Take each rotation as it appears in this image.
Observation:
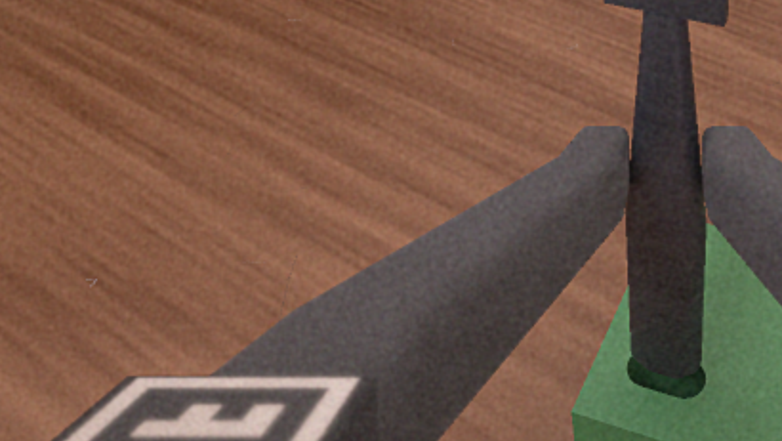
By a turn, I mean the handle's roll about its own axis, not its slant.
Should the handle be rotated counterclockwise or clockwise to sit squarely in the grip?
Counterclockwise
